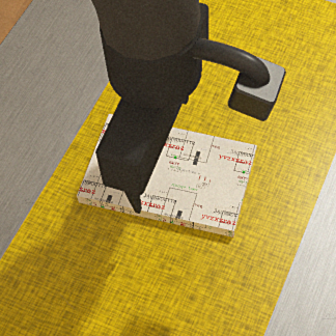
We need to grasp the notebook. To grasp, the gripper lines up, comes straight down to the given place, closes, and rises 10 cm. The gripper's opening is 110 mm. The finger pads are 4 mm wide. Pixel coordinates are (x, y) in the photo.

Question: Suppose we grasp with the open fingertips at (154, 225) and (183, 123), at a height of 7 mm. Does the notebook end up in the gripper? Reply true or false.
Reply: true
